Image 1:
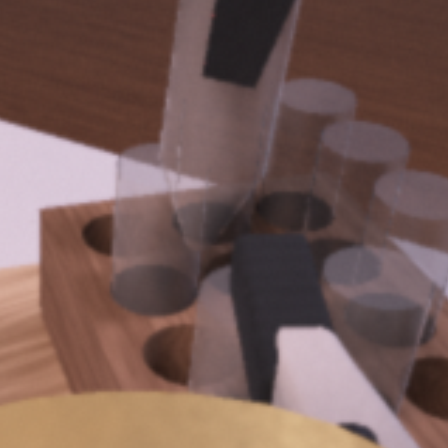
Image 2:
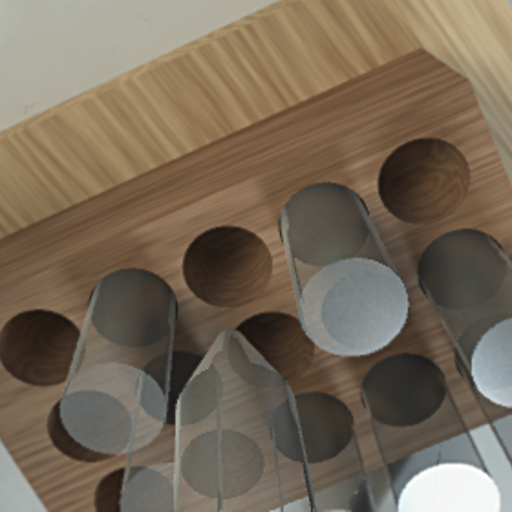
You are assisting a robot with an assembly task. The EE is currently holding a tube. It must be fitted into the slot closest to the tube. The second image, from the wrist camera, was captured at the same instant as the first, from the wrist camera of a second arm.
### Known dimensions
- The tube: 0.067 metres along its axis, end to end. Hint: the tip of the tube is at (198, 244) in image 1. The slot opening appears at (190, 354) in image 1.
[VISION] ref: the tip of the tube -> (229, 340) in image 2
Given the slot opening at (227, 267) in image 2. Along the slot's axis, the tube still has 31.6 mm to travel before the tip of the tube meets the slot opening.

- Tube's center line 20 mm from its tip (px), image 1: (212, 162)
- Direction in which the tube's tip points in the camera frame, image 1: [-0.09, 0.81, 0.58]
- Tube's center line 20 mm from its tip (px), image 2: (236, 412)
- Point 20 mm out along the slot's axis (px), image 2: (229, 312)
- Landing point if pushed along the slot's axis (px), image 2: (226, 264)
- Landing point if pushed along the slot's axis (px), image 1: (186, 354)
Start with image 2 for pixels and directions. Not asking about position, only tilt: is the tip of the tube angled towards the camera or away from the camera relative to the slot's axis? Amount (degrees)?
3 deg towards
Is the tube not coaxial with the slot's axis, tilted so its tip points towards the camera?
Yes
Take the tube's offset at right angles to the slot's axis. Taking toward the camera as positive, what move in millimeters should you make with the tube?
-0.9 mm
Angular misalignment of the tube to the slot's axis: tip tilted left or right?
Left
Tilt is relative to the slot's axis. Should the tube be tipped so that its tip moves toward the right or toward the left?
Its tip should move toward the right.
